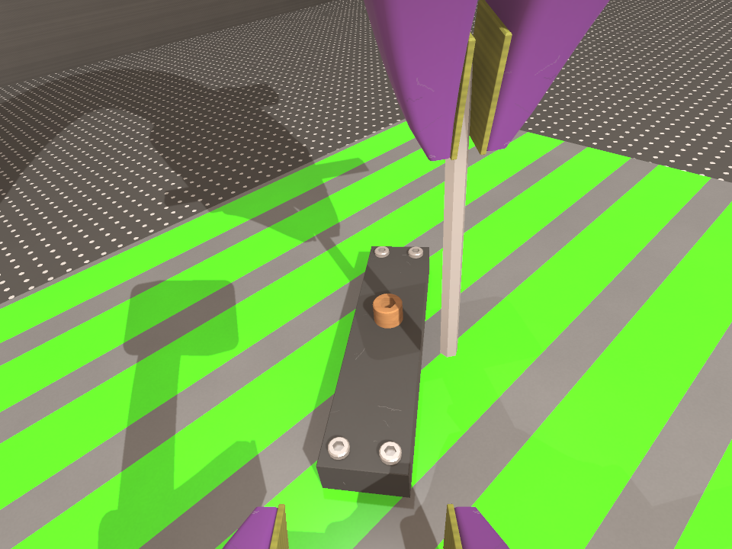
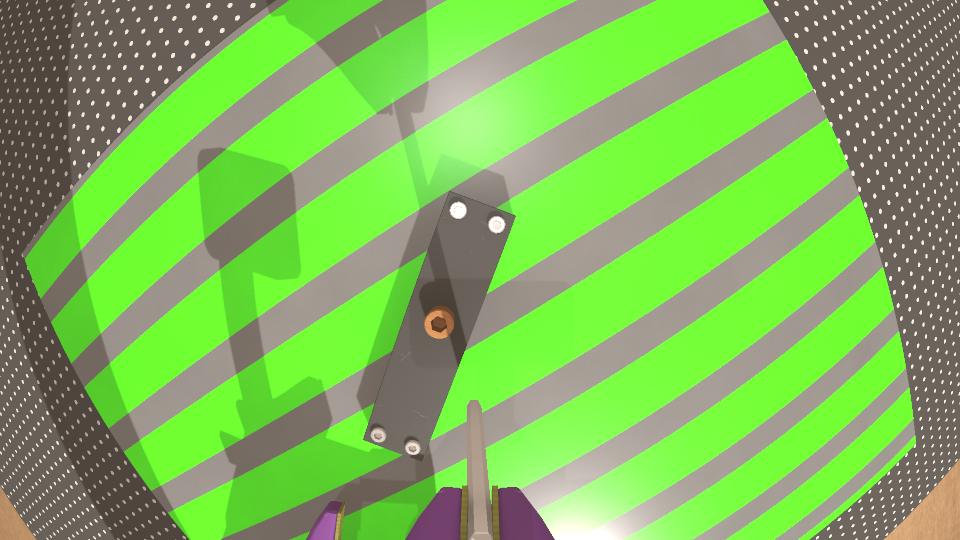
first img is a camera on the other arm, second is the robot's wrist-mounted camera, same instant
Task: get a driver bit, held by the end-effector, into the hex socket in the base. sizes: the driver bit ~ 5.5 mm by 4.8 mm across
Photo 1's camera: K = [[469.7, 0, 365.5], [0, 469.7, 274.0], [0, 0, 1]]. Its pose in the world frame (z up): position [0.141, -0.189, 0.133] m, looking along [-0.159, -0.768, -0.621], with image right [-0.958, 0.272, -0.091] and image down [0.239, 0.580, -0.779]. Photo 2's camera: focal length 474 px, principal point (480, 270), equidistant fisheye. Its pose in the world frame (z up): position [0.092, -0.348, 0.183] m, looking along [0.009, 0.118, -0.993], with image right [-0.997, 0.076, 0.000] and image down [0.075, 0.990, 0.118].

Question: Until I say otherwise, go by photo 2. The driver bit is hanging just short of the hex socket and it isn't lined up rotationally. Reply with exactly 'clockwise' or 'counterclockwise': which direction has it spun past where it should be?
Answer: counterclockwise

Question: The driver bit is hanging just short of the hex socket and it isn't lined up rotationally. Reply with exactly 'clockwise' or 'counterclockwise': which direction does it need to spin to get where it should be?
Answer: clockwise

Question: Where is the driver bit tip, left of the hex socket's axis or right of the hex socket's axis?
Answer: right

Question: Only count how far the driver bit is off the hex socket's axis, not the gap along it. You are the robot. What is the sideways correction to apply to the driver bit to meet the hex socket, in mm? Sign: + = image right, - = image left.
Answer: -17 mm

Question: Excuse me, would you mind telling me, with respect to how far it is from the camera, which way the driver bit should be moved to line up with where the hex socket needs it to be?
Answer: Nearer the camera

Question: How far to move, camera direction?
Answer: 28 mm toward the camera.

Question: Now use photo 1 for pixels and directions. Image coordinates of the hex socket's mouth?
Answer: (387, 302)

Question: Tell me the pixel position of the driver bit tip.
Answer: (448, 351)

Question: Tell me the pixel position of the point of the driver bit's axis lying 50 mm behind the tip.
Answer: (454, 205)

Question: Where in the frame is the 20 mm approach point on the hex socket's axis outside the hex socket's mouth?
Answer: (383, 257)

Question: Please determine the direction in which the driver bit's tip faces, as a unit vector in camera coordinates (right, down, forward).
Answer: [0.07, 0.81, 0.58]

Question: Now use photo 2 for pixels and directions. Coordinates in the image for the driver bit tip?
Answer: (473, 406)

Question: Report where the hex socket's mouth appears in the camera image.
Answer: (438, 324)

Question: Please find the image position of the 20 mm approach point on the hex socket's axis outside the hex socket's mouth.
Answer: (433, 339)

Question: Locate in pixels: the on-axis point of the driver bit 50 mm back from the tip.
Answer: (477, 470)

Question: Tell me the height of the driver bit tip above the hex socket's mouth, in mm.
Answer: 2 mm

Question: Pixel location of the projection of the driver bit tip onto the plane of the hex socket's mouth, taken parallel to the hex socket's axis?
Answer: (474, 403)

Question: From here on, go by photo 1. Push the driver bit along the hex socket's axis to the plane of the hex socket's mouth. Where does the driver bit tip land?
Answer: (448, 357)

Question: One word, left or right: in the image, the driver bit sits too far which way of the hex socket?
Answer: right

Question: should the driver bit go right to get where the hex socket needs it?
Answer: no

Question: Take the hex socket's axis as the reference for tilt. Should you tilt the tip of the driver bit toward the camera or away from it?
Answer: away

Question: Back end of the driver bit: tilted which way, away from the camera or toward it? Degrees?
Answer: Away from the camera, 3.3°
